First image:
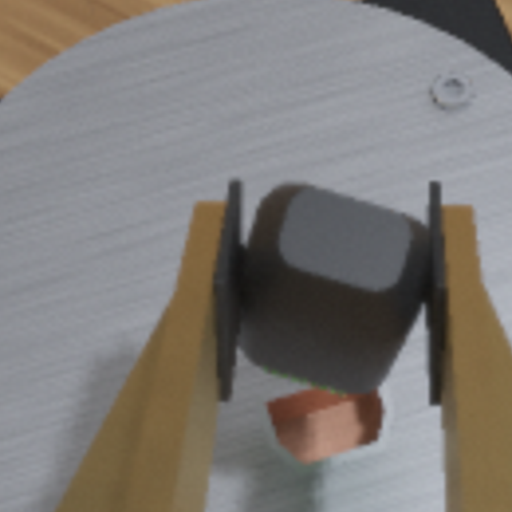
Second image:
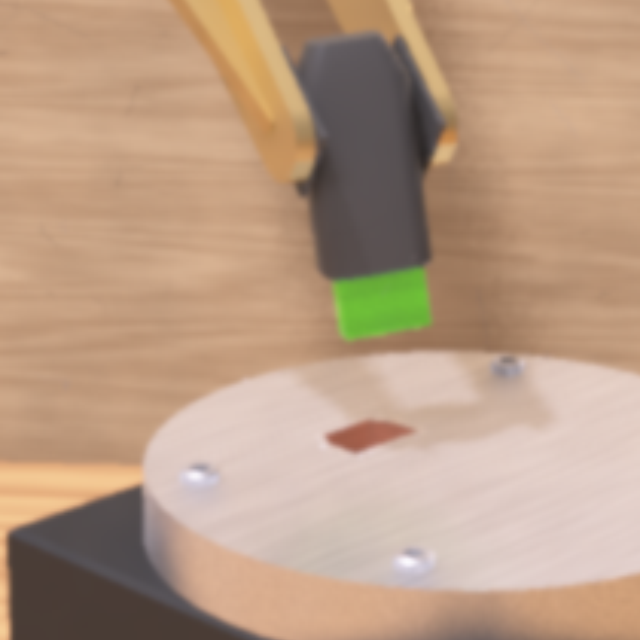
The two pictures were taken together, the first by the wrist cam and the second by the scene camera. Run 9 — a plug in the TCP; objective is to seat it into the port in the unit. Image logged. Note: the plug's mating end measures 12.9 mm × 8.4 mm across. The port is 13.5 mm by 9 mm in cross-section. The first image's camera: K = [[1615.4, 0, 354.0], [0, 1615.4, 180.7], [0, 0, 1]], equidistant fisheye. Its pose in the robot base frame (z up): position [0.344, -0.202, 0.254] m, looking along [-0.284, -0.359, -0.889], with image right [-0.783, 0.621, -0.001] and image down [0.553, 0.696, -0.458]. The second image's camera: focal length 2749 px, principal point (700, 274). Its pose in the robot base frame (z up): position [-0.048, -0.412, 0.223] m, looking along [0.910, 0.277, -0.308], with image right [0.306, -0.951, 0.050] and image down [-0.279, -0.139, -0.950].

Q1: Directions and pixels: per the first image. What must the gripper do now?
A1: Tilt the plug's tail end 4 degrees left and 9 degrees away from the camera, pivoting on its leading end. Turn it 34 degrees counterclockwise, as seen from its tail end. Move the plug 1.3 mm right and 2.3 mm towards the camera. Then guide it straight in.
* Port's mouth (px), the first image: (329, 419)
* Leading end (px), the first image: (314, 349)
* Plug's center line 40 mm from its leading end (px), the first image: (341, 249)
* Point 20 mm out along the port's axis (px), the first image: (326, 360)
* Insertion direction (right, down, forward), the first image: [0.00, 0.46, 0.89]
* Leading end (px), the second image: (383, 327)
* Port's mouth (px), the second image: (366, 434)
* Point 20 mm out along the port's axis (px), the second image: (368, 309)
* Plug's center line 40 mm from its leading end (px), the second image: (346, 61)
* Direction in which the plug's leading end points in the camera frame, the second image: [0.11, 0.97, 0.23]
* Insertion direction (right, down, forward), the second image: [-0.05, 0.95, 0.31]
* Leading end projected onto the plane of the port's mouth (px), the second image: (381, 438)
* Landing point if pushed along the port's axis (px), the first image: (317, 402)
